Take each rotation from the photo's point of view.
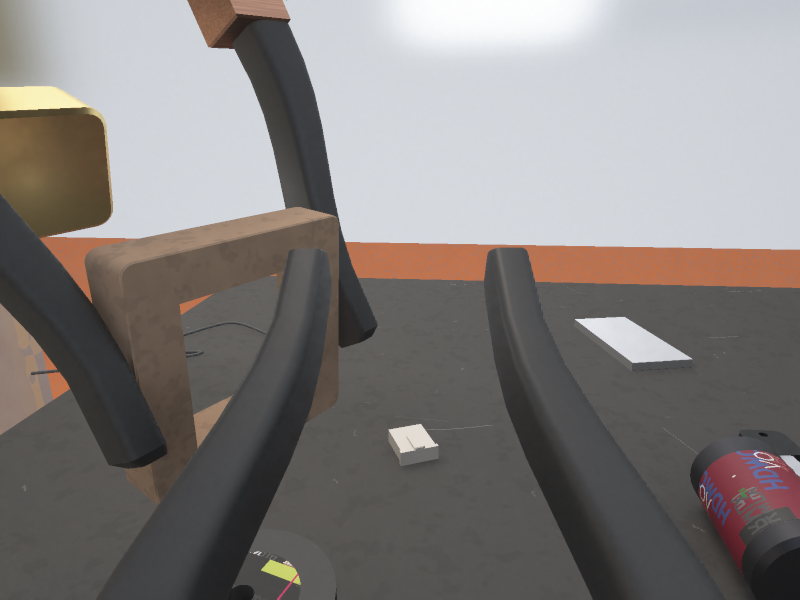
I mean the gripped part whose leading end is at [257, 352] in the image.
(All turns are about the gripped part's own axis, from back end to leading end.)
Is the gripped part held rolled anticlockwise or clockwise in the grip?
Clockwise
